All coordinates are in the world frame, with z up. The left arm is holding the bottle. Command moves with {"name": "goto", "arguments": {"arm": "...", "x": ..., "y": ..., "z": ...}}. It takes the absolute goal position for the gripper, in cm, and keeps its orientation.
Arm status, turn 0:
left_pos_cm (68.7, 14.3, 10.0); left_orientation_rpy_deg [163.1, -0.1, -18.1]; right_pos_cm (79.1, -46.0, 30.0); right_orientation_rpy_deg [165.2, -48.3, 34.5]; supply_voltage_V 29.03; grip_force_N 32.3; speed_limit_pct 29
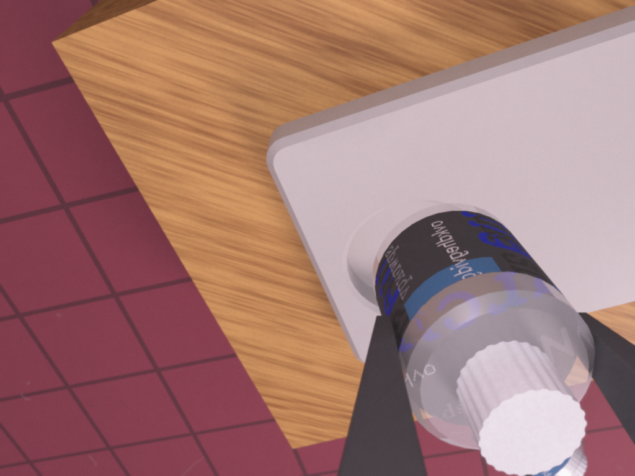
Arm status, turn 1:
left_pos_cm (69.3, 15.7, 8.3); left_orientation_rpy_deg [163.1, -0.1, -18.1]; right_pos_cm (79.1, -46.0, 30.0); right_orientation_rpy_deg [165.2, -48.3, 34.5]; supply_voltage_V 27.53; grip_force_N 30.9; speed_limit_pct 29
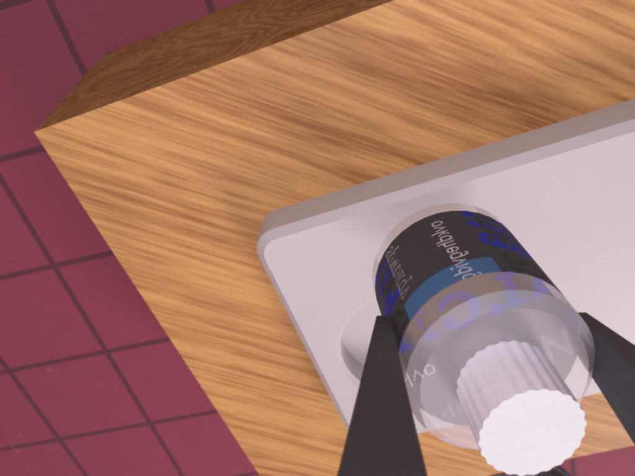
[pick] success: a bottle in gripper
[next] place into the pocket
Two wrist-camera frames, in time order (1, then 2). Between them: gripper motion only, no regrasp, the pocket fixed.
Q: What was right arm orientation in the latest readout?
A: [165.2, -48.3, 34.5]
